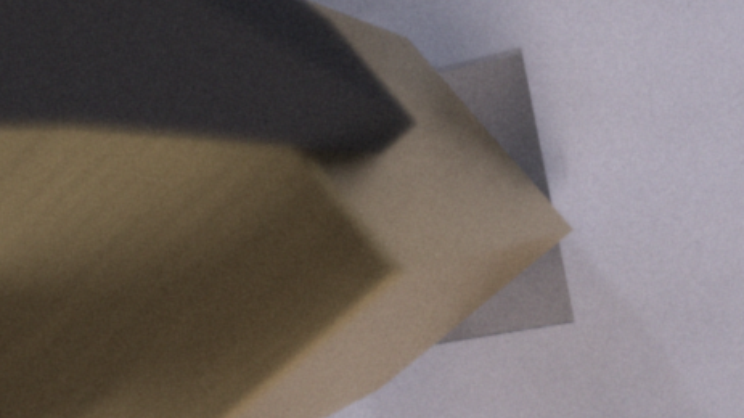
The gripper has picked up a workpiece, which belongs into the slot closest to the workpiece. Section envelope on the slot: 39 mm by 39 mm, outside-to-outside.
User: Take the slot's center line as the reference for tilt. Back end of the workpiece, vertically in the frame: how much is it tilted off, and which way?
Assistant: 2°, down
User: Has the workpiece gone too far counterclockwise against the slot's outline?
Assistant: Yes
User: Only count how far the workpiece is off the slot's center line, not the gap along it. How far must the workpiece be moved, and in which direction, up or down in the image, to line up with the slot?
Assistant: 0.6 mm up
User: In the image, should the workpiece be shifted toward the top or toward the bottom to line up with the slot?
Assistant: Toward the top
